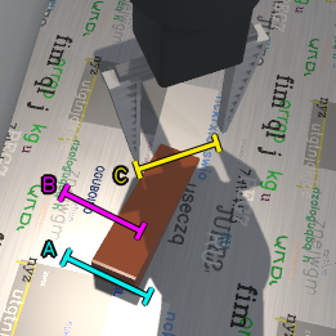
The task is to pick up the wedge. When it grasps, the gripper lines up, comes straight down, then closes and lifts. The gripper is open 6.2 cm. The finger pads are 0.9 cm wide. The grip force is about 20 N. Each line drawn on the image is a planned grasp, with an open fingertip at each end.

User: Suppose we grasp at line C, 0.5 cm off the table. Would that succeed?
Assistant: No
